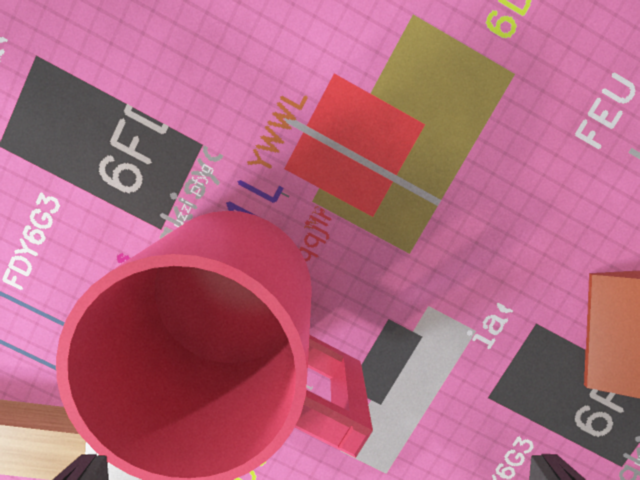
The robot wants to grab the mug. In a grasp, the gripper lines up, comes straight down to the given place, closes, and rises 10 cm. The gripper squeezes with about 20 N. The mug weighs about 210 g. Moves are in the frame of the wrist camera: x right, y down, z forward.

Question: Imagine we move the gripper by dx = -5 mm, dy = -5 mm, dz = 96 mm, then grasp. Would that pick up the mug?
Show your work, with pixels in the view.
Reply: Open fingertips: [201, 340] and [407, 340]
Their height above the table: 62 mm
Way in: clear.
The fingers overlap it by 28 mm from their tips.
Width at the pads: 2 mm
Once gripped, the pads press on it head-on.
Weight: about 210 g
Center of mass: [228, 325], 31 mm horizontally from the middle of where it's gripped
The pads can hold that.
Answer: Yes
